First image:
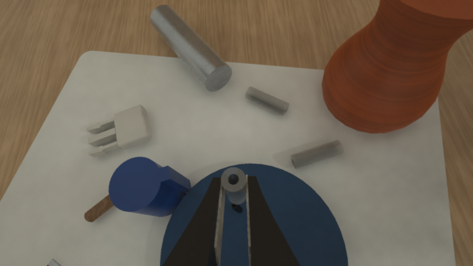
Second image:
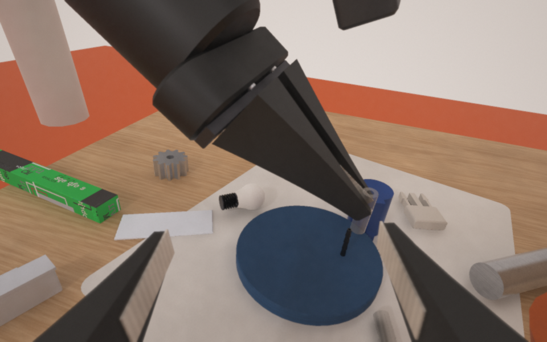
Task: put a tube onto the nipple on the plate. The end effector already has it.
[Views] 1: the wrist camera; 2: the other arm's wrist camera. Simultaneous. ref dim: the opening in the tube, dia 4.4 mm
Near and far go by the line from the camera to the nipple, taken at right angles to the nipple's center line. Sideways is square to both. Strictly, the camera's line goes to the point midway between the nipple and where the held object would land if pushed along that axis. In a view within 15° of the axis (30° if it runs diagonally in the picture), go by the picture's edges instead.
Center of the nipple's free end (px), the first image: (233, 205)
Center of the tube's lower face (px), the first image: (237, 194)
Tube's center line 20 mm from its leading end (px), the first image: (235, 186)
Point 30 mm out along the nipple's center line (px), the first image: (223, 197)
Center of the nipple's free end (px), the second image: (349, 229)
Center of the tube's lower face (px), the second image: (357, 229)
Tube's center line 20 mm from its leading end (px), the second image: (365, 207)
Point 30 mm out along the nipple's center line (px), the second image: (359, 194)
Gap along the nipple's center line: 0.40 cm
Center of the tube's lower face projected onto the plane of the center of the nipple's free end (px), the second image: (356, 233)
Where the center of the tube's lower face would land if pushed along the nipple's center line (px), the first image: (238, 196)
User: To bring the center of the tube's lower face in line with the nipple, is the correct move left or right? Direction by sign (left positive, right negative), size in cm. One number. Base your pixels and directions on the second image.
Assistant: 0.50
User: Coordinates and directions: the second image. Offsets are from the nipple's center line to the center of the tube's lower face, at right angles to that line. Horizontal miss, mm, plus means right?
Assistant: 5.0 mm
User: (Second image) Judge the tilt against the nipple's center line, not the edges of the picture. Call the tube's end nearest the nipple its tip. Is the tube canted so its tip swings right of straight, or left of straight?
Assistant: Left
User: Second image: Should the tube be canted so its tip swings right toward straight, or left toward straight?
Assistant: Right
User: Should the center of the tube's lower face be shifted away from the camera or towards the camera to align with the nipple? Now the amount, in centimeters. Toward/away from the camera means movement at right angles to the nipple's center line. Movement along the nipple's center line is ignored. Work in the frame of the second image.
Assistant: 0.22 cm away
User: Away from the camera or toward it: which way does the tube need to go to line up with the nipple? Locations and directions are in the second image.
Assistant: away
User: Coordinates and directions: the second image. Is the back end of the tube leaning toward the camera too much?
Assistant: Yes
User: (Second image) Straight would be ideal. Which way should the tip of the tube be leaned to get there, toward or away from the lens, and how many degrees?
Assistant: Toward the lens, 5°
